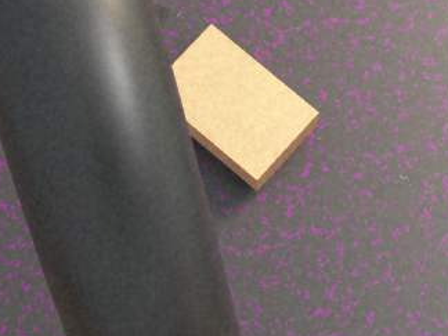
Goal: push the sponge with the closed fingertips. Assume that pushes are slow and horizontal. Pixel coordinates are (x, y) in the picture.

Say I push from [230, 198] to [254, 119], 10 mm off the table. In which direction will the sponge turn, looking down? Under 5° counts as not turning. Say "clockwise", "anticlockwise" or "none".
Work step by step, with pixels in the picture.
In the picture, it goes mostly up.
The center of mass is at [234, 107].
The push's line passes right of the center of mass.
Pushing up, right of the center of mass, turns it counterclockwise.
Answer: anticlockwise
